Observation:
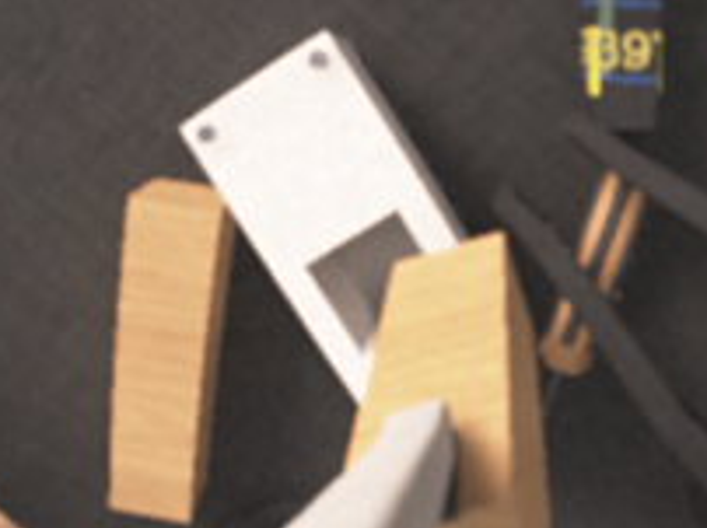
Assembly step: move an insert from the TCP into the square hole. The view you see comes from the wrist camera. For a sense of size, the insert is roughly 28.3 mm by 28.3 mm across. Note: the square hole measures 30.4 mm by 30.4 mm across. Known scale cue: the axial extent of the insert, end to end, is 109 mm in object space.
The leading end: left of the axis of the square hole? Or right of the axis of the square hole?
right

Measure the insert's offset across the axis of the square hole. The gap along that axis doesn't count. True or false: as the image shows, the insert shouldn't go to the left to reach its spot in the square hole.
False

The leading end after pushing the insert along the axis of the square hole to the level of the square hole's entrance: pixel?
(465, 289)

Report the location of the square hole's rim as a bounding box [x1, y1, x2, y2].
[302, 207, 456, 357]

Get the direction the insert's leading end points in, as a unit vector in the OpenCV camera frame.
[0.03, -0.56, 0.83]

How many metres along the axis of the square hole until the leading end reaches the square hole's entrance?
Unclear when looking along the axis: probably 0.0010 to 0.0250 m. A side view would settle it.

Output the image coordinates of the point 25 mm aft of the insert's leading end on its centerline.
(462, 340)

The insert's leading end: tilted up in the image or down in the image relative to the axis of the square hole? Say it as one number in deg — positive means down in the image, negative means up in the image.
-12

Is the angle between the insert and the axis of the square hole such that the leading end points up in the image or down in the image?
up

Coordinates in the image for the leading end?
(465, 296)

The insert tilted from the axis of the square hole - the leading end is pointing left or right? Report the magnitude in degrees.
1° right

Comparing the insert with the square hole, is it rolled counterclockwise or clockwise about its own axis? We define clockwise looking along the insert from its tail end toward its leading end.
clockwise

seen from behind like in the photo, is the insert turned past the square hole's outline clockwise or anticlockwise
clockwise

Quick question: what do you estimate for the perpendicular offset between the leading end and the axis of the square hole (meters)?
0.0234

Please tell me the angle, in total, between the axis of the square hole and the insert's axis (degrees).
12
